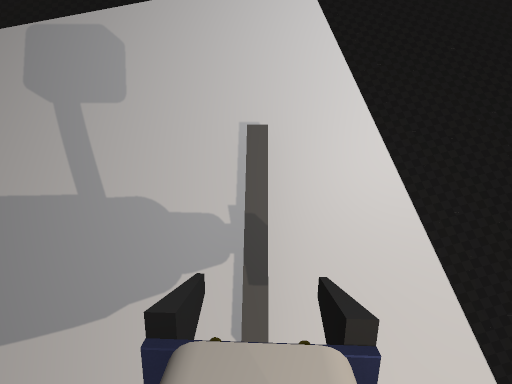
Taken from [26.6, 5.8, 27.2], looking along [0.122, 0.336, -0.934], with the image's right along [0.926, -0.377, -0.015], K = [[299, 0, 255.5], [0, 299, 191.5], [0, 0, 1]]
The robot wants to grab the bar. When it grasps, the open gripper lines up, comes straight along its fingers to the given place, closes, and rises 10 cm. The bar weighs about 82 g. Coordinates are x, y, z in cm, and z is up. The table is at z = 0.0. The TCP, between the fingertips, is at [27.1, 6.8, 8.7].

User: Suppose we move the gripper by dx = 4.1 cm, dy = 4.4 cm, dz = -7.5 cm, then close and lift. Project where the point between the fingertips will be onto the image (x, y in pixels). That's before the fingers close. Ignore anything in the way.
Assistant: [284, 224]

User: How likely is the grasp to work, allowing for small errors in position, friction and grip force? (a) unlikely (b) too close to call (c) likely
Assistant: b
